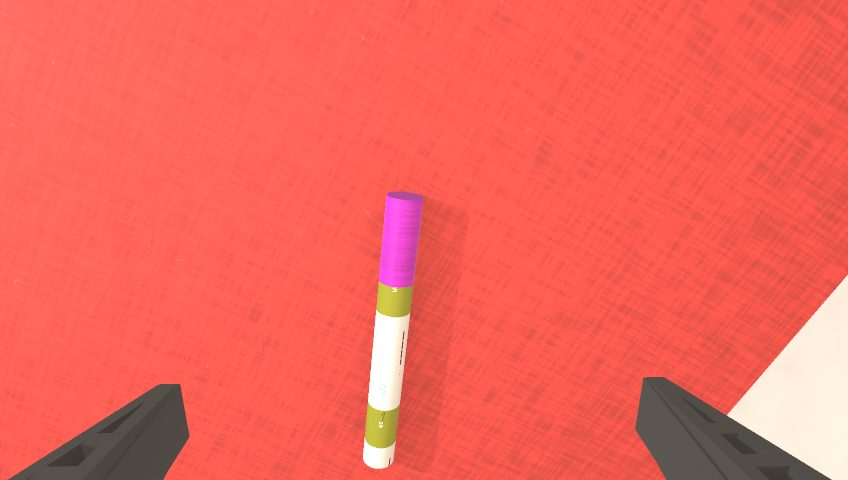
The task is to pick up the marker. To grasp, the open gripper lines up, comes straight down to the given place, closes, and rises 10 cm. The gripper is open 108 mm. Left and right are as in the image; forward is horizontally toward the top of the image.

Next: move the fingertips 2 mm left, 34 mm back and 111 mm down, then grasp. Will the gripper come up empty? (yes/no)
no

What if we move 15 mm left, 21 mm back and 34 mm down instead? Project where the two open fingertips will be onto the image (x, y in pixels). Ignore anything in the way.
(197, 399) and (536, 393)

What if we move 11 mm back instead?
(192, 449) and (632, 441)

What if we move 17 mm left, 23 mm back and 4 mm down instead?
(138, 475) and (554, 467)

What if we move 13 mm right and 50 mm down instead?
(290, 314) and (609, 310)

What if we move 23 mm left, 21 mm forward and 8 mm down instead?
(87, 316) and (540, 311)

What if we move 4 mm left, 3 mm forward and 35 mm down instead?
(222, 330) and (577, 325)

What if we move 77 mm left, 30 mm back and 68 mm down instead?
(73, 366) and (355, 362)
